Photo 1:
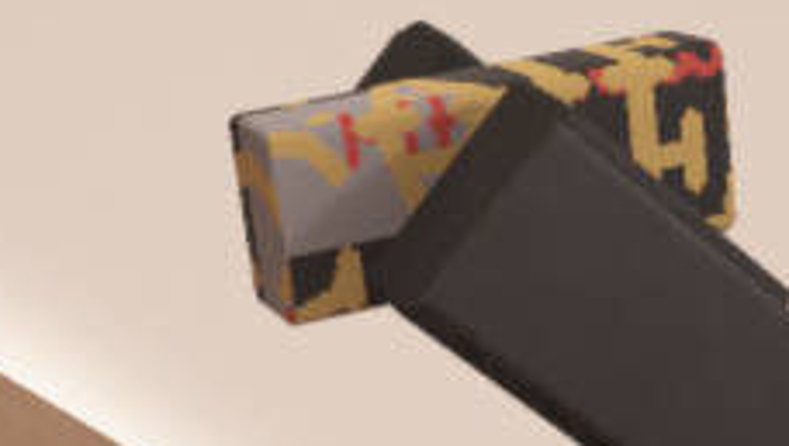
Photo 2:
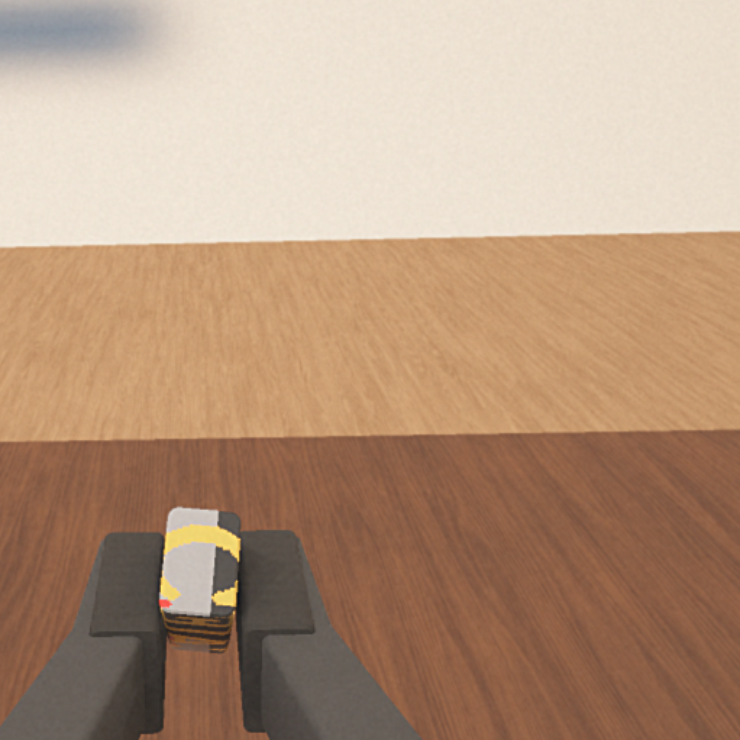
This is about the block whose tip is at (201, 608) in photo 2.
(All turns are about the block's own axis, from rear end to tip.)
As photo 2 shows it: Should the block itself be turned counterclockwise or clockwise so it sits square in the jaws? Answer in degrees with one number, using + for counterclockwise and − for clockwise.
5.9
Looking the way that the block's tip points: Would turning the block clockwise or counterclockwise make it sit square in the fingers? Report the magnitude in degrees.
counterclockwise, 5.9°
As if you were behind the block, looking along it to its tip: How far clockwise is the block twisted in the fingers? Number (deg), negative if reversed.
5.9
